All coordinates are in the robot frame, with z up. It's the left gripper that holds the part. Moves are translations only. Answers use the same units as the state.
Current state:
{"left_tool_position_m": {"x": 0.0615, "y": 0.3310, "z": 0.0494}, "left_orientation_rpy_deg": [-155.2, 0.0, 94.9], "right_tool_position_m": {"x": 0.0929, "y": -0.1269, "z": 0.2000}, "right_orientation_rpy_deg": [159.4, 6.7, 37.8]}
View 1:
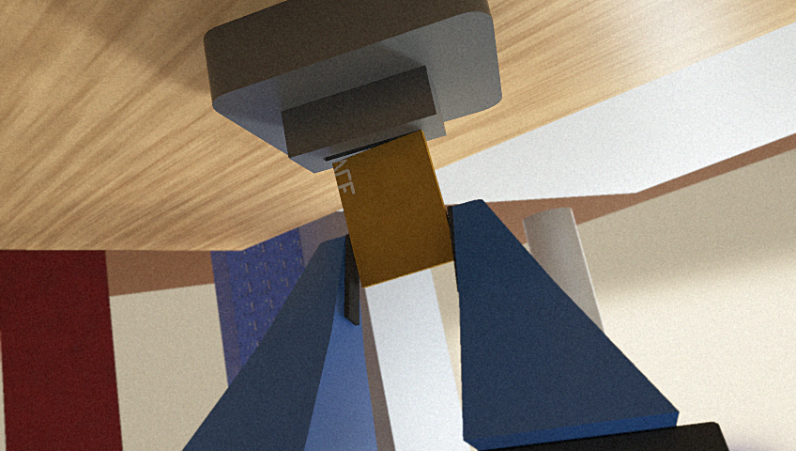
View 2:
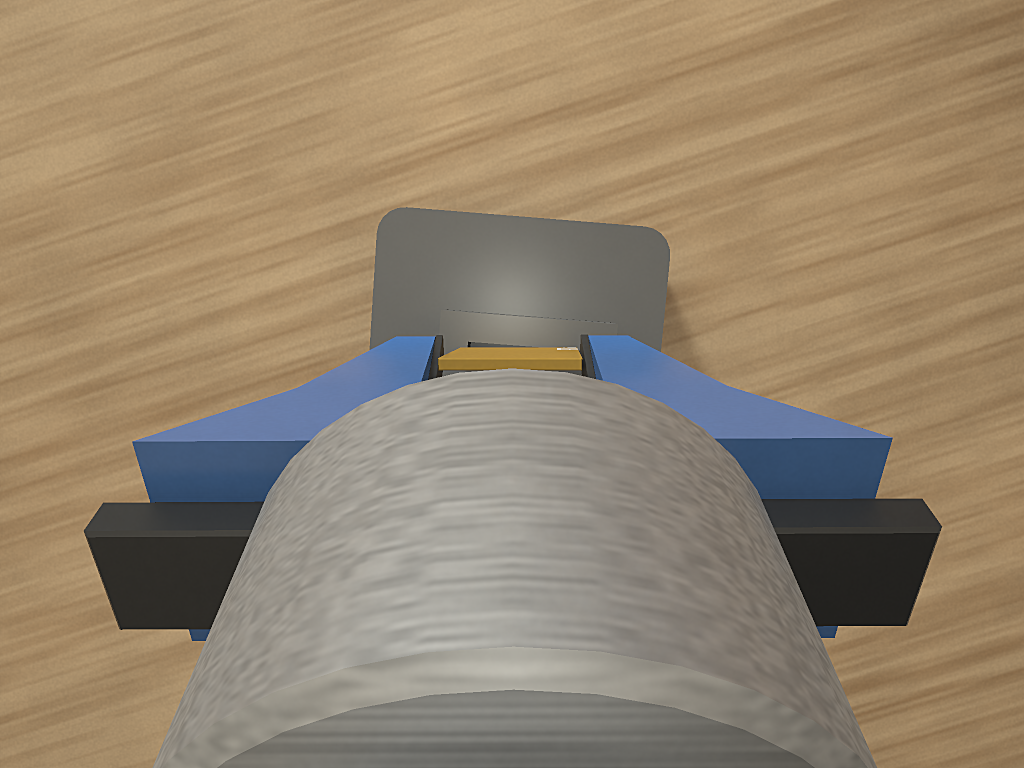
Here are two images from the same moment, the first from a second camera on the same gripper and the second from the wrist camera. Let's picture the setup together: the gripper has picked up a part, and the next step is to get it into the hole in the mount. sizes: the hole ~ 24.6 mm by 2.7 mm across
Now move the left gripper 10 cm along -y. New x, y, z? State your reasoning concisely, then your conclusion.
Now at {"x": 0.0615, "y": 0.3310, "z": 0.0494}
Move by {"x": 0.0000, "y": -0.1000, "z": 0.0000}
x: 0.0615 + 0.0000 = 0.0615
y: 0.3310 - 0.1000 = 0.2310
z: 0.0494 + 0.0000 = 0.0494
=> {"x": 0.0615, "y": 0.2310, "z": 0.0494}
